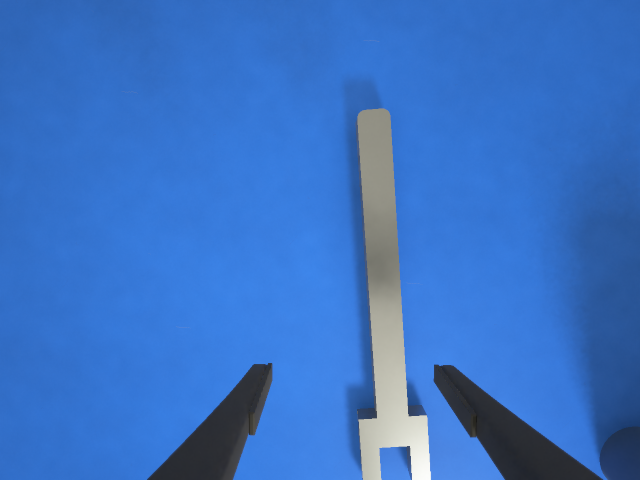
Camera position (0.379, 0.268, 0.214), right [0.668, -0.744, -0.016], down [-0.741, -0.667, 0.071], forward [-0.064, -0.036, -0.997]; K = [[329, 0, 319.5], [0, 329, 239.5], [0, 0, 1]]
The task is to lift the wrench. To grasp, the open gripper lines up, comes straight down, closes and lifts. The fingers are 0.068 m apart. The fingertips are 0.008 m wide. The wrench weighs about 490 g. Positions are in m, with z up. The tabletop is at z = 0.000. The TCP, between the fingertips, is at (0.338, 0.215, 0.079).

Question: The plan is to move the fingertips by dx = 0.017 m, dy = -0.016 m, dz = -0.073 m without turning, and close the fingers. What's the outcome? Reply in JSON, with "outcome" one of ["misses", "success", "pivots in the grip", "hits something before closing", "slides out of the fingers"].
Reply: {"outcome": "success"}
